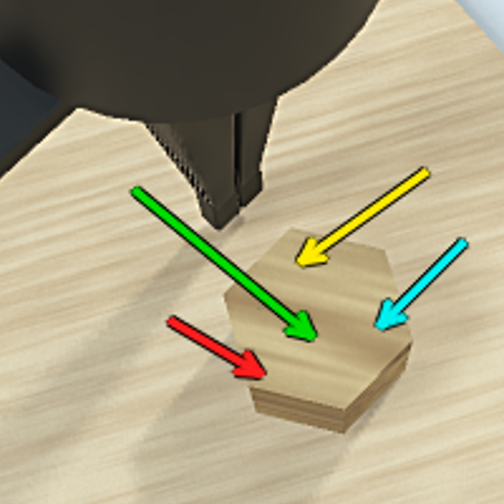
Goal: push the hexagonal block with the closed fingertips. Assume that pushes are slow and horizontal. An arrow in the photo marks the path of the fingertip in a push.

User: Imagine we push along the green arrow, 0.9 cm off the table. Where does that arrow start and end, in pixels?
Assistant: From (136, 191) to (310, 335)

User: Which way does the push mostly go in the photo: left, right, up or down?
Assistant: right

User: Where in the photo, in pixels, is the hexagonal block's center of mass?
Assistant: (318, 334)

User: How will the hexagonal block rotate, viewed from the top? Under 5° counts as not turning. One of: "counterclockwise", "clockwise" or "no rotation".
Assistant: no rotation
